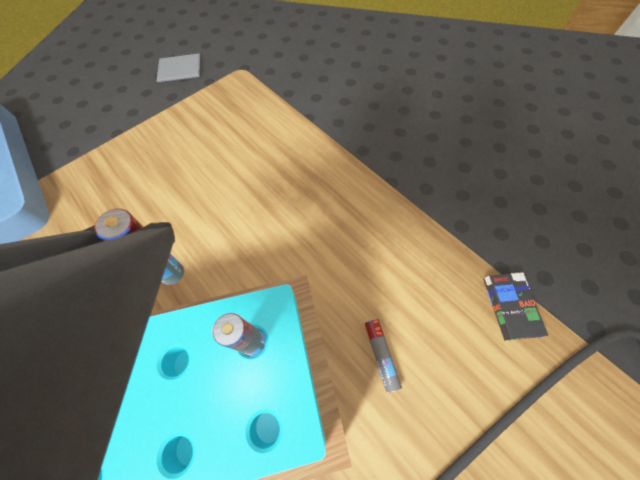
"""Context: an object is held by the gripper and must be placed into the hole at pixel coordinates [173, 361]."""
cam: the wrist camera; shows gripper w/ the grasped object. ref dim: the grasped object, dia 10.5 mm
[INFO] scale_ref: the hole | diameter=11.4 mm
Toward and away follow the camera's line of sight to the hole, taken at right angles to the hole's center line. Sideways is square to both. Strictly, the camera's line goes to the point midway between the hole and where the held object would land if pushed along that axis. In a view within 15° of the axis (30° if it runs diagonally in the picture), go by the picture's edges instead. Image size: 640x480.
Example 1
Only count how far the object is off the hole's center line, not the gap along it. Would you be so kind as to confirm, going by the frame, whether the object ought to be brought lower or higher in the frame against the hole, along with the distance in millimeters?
Lower, 30.7 mm
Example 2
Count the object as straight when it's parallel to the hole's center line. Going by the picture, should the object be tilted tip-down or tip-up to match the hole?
tip-up
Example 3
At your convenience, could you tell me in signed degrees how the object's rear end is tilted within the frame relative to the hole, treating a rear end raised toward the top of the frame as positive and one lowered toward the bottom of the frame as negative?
+2°
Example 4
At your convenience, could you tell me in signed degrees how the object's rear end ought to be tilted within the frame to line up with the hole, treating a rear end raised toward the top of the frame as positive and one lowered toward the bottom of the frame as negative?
-2°
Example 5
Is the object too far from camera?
Yes
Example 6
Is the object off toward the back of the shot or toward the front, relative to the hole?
Toward the back
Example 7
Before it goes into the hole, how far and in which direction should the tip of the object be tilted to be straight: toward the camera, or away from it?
5° toward the camera
